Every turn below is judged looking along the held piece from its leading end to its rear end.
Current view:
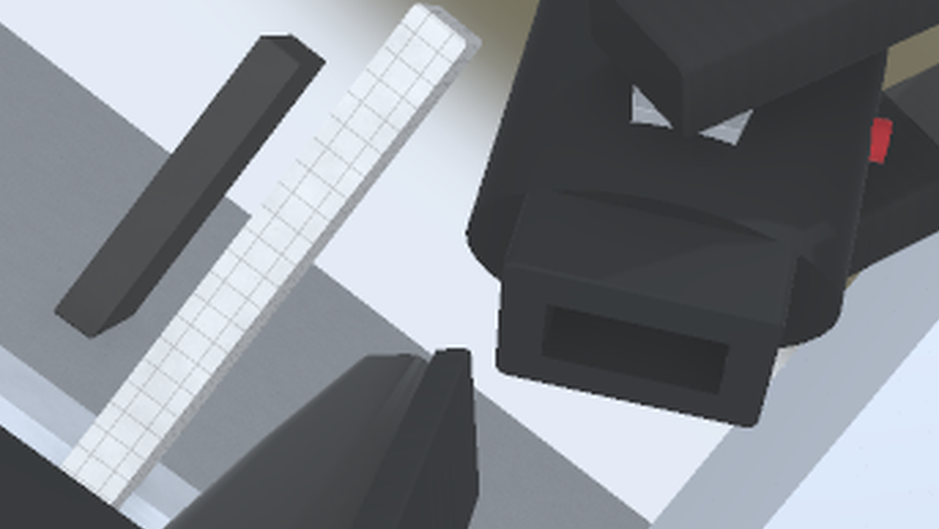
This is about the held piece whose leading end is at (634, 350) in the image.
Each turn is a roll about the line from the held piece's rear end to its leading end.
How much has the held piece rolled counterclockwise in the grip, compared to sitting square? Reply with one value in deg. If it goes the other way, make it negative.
-8.2

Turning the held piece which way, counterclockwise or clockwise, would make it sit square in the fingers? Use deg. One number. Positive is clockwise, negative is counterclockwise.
-8.2
